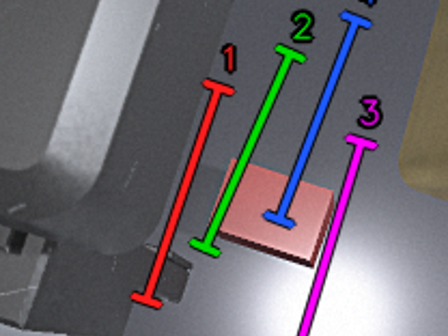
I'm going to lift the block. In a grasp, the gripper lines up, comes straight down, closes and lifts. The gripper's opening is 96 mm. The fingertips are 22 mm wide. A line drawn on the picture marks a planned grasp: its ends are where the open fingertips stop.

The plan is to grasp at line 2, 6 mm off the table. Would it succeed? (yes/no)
no
